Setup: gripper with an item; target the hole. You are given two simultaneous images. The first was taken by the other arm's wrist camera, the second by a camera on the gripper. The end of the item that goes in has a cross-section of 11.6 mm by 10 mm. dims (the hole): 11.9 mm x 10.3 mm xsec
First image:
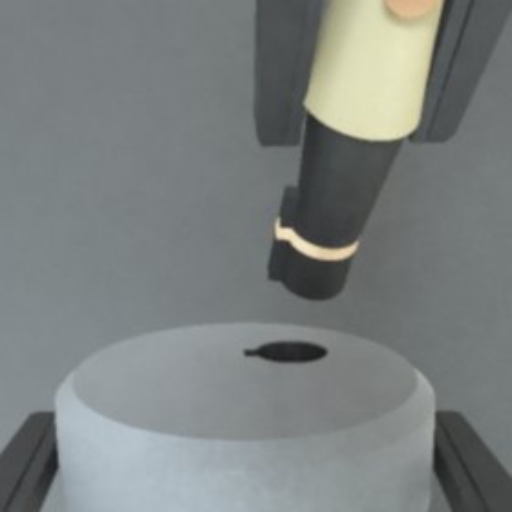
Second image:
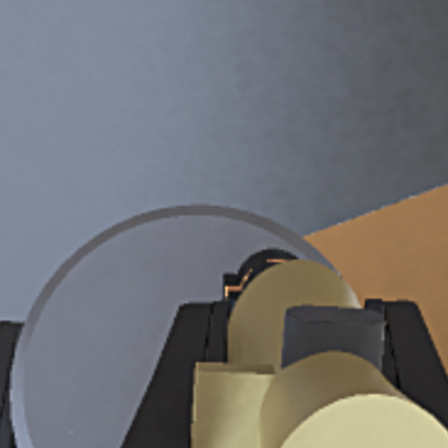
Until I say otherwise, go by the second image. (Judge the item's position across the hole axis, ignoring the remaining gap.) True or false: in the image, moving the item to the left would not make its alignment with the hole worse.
True
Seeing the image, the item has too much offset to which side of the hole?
The right
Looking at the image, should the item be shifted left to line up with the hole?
Yes
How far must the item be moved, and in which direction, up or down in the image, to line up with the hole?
3.2 mm down
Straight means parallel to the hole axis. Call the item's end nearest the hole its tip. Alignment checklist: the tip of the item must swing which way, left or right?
right
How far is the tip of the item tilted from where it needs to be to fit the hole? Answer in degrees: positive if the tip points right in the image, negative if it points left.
-6°
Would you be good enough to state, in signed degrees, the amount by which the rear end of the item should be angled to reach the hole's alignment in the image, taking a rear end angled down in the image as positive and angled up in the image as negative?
-27°
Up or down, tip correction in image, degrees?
Down 27°
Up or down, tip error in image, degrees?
Up 27°
